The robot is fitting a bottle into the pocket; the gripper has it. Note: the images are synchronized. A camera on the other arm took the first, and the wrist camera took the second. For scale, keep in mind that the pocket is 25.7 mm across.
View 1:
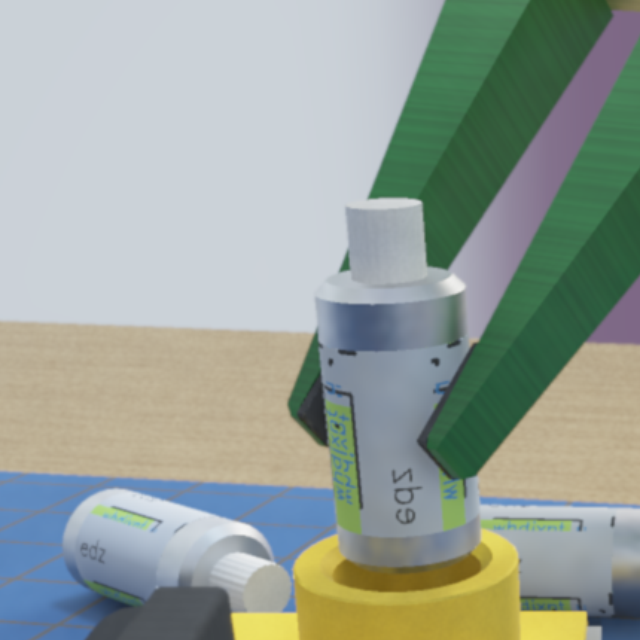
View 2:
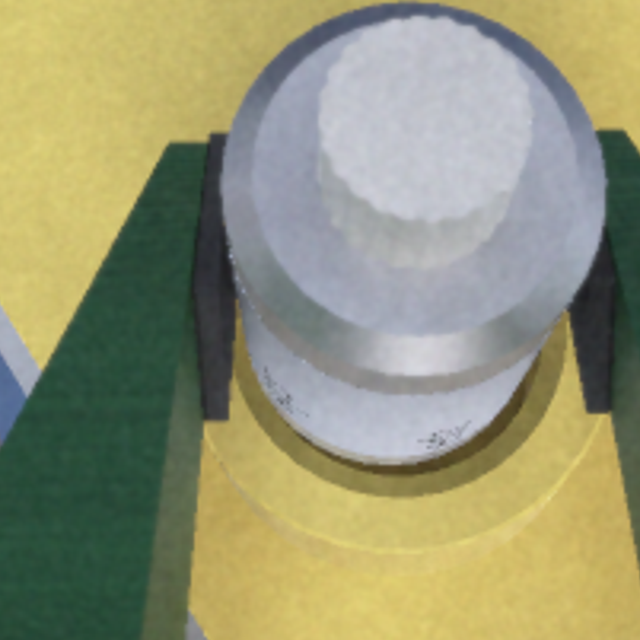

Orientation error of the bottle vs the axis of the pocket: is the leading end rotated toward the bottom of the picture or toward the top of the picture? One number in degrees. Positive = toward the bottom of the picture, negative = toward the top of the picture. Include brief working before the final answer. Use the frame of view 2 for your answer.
Leading end at [386, 322]
50 mm back along its center line: [416, 166]
If it were straight, that would be at [389, 163]
The difference has a component of 2.9 px toward the bottom of the picture
At about 15.66 px/mm, that's 2.9 / 15.66 = 0.2 mm
Its tail end leans asin(0.2 / 50) = 0° that way
Answer: 0

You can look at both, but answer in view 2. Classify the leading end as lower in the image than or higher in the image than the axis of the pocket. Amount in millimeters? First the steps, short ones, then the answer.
Leading end at [386, 322], pocket at [396, 322]
Gap along the axis ≈ 1.4 mm
Pushed straight in, it lands at [386, 325]
Its miss has a component of 3.5 px toward the bottom of the picture
Scale that way ≈ 11.46 px/mm
Offset = 3.5 / 11.46 = 0.3 mm
Answer: Lower, 0.3 mm

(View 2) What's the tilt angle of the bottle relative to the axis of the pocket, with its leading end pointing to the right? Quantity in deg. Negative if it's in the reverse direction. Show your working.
Leading end at [386, 322]
50 mm back along its center line: [416, 166]
If it were straight, that would be at [389, 163]
The difference has a component of 26.4 px to the right
At about 16.2 px/mm, that's 26.4 / 16.2 = 1.6 mm
Its tail end leans asin(1.6 / 50) = 2° that way, so its leading end points to the left
Answer: -2
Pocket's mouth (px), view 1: [407, 559]
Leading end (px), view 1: [411, 552]
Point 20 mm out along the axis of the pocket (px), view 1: [400, 450]
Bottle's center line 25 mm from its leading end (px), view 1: [400, 414]
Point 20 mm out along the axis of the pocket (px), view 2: [399, 271]
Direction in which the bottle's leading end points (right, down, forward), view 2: [0.01, 0.38, 0.93]
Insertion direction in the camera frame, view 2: [0.05, 0.38, 0.92]
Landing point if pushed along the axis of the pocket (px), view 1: [412, 559]

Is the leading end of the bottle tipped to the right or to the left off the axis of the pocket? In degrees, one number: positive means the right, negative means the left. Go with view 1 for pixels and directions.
1
